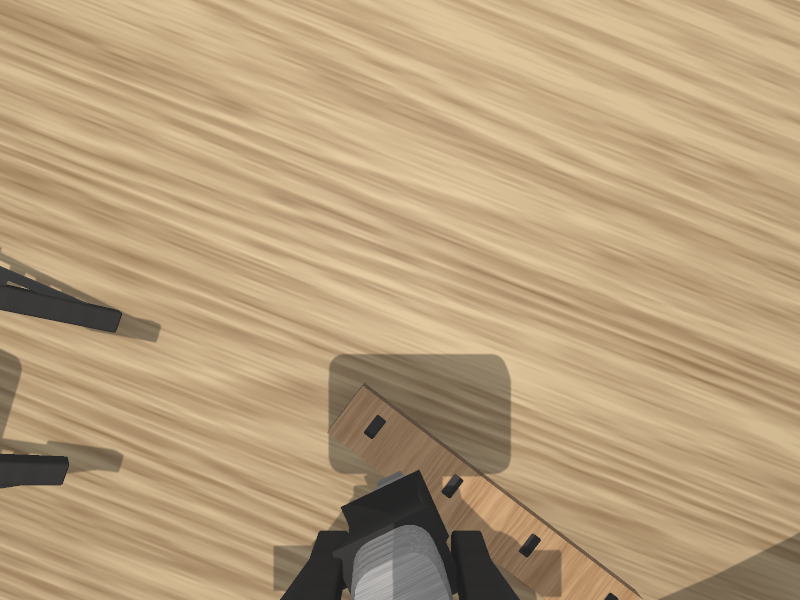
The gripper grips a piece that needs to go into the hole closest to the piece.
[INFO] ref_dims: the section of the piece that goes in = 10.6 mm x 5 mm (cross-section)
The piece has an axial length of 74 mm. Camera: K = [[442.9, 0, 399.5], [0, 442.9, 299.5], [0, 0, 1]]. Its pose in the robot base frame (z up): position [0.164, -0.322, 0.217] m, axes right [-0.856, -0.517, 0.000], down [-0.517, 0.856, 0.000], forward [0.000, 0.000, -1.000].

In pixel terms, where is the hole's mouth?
[374, 427]
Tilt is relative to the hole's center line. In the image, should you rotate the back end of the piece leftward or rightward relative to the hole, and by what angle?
Leftward, 3°
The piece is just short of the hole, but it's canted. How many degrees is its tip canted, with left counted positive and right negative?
+3°
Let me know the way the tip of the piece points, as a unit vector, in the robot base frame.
[0.03, 0.06, -1.00]
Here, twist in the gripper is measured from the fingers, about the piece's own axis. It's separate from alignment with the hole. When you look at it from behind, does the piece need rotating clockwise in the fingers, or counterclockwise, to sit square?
clockwise
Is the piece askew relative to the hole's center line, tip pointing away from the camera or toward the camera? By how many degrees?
3 deg away
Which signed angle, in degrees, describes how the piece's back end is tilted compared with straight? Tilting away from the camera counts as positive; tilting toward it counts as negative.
-3°
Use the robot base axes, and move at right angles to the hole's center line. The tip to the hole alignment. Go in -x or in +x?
+x
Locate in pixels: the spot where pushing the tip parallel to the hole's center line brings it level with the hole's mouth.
[392, 453]
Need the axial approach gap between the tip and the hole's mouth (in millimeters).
32.5
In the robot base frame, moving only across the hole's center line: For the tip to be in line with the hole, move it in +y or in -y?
-y
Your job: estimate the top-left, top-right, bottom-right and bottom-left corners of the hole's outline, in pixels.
[377, 414], [386, 421], [372, 439], [363, 432]
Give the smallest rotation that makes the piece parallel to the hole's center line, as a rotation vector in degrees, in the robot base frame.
[-4, 2, 0]
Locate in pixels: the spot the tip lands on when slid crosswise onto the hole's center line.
[370, 450]
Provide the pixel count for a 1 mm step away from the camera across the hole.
2.1
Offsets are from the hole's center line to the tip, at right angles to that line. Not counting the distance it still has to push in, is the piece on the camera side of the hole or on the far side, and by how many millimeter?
On the far side, 11.3 mm.
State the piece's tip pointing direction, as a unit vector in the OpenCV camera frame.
[-0.05, 0.04, 1.00]
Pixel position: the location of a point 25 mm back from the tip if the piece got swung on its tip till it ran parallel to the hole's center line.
[389, 511]
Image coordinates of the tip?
[391, 481]
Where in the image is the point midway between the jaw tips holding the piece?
[399, 546]
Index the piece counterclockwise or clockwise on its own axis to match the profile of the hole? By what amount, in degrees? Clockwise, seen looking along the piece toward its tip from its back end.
28 deg counterclockwise
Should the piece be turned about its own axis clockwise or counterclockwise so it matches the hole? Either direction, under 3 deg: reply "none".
counterclockwise
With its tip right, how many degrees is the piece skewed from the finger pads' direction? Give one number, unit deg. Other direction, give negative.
-3
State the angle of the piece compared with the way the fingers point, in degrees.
4
